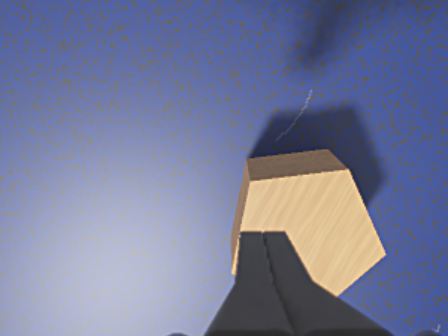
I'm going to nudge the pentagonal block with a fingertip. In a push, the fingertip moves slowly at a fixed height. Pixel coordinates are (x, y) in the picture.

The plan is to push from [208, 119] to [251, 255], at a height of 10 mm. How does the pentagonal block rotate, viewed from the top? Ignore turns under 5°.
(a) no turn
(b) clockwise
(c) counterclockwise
c
